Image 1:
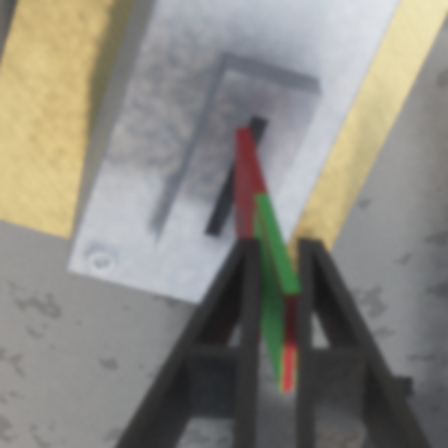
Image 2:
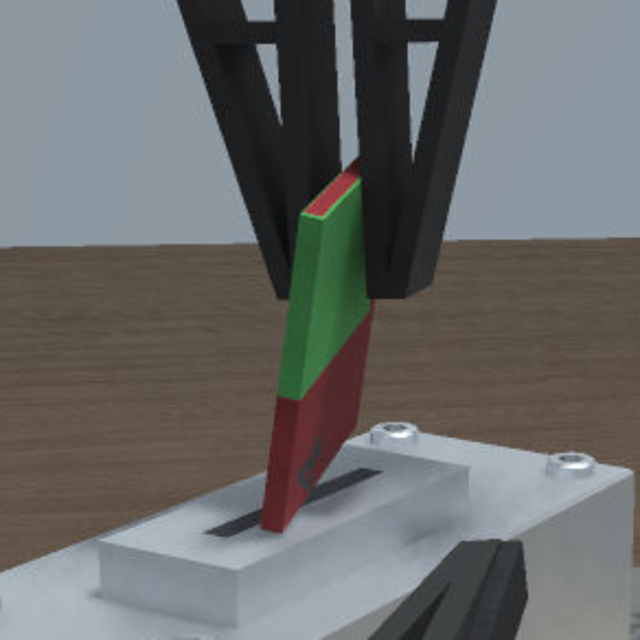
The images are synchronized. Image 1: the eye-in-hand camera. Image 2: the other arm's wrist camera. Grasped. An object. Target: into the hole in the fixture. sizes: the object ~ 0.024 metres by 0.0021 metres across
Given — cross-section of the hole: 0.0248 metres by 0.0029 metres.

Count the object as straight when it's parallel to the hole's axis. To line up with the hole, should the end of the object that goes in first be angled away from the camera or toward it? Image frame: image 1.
away
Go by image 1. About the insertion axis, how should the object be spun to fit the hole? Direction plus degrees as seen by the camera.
CW 20.0°
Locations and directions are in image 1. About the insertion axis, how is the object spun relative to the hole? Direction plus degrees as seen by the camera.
CCW 20.0°
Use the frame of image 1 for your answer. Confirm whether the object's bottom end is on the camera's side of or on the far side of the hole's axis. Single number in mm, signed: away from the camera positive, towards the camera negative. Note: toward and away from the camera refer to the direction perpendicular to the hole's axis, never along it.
-1.1
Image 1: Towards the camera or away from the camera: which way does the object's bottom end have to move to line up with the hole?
away
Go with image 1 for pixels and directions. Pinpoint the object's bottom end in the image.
(241, 182)
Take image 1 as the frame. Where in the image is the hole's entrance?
(234, 179)
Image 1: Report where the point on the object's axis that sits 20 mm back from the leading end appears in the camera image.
(269, 279)
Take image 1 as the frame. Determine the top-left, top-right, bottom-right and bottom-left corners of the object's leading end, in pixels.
(234, 127), (248, 125), (247, 231), (234, 233)
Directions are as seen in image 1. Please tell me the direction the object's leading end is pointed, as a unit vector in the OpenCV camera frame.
[-0.24, -0.58, 0.78]
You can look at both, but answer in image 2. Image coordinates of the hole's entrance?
(298, 500)
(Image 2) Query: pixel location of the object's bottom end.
(311, 475)
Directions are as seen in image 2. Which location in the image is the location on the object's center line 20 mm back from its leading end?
(336, 291)
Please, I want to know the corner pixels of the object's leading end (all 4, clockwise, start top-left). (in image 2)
(337, 421), (356, 426), (281, 535), (259, 530)
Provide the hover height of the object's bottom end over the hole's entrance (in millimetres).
2.3 mm
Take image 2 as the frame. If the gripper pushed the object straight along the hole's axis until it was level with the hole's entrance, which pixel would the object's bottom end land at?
(311, 497)
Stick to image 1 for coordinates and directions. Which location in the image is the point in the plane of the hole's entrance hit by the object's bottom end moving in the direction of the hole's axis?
(240, 173)
